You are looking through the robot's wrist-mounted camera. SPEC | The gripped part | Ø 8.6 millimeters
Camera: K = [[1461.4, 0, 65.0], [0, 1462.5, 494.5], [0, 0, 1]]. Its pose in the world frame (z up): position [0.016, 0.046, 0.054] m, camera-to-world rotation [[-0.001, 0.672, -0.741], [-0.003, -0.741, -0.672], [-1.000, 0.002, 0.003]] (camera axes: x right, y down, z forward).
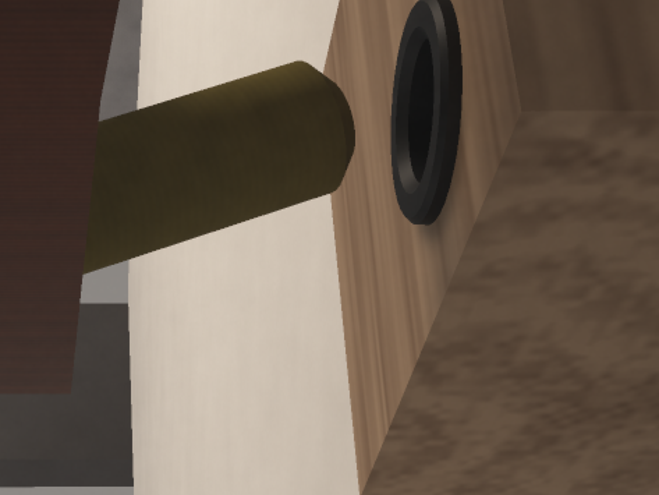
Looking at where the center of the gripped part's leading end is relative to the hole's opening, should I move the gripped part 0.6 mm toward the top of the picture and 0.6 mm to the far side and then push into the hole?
Not yet. Swing the gripped part's tail end 16° toward the top of the picture and 17° to the far side, pivoting on its tip. Then make that move, and slide it straight in.
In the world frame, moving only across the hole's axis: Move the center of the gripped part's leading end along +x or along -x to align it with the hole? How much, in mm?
-x, 0.8 mm
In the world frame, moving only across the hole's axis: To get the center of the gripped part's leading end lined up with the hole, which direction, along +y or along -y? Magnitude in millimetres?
+y, 0.3 mm
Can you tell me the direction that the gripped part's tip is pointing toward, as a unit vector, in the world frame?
[-0.37, 0.11, -0.92]
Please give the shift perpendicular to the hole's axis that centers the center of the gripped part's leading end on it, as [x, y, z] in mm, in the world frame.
[-0.8, 0.3, 0.0]
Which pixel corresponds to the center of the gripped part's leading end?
(333, 121)
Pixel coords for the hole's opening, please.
(413, 111)
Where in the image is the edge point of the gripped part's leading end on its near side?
(352, 117)
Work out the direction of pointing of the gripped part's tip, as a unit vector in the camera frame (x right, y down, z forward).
[0.92, -0.33, 0.20]
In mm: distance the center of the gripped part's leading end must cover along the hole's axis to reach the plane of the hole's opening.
5.3 mm
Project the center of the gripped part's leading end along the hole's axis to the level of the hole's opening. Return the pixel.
(415, 121)
